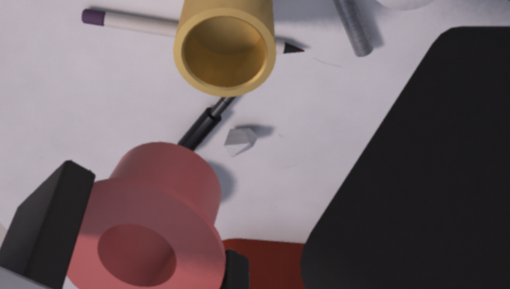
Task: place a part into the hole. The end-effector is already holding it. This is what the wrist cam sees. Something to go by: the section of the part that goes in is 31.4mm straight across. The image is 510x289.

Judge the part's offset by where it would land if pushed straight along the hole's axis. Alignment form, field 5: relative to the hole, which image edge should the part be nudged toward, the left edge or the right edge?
Right edge

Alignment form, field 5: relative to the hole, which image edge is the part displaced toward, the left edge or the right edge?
Left edge

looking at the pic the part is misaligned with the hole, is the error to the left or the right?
to the left

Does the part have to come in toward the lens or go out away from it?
in

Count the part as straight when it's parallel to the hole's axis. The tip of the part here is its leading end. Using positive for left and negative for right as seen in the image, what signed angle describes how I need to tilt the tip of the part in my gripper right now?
8.7°

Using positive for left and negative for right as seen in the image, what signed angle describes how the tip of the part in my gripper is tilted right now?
-8.7°

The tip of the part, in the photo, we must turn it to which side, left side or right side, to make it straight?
left

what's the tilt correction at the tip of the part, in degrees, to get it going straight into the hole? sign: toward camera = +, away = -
+8.3°
